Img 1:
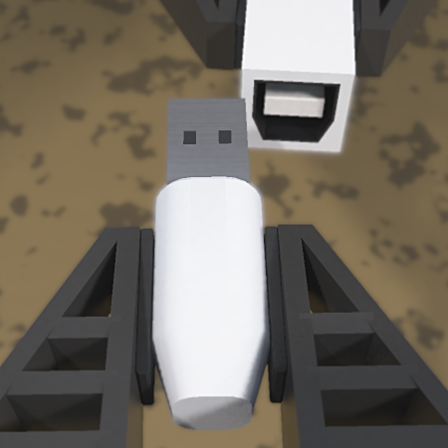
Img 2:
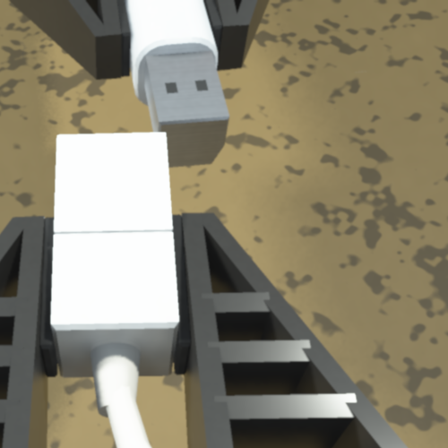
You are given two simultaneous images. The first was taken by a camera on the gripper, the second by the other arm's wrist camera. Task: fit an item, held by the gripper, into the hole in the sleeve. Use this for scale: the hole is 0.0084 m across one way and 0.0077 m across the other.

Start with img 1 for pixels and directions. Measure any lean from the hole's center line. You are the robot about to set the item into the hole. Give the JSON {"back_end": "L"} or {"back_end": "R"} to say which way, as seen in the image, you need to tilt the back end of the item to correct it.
{"back_end": "L"}
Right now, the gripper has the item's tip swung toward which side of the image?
Left
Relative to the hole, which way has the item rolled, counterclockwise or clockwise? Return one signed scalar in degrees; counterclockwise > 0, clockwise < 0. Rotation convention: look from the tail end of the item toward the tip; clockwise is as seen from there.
0.5
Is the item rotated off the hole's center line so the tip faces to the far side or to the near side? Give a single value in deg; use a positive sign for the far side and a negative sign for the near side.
-2.3
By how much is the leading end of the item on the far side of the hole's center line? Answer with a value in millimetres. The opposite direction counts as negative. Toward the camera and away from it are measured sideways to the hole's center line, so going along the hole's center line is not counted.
0
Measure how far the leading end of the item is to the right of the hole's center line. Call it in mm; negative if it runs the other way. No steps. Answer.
-9
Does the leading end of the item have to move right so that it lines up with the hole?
yes
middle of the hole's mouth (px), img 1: (293,112)
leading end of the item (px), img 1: (207,123)
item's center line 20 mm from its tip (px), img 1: (209,275)
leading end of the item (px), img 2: (191,144)
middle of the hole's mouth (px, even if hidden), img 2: (111,168)
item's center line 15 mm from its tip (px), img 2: (172,61)
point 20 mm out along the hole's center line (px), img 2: (109,50)
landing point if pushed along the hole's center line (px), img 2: (193,163)
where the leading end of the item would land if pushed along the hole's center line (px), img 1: (209,104)
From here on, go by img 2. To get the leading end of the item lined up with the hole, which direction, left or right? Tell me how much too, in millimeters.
left, 9 mm
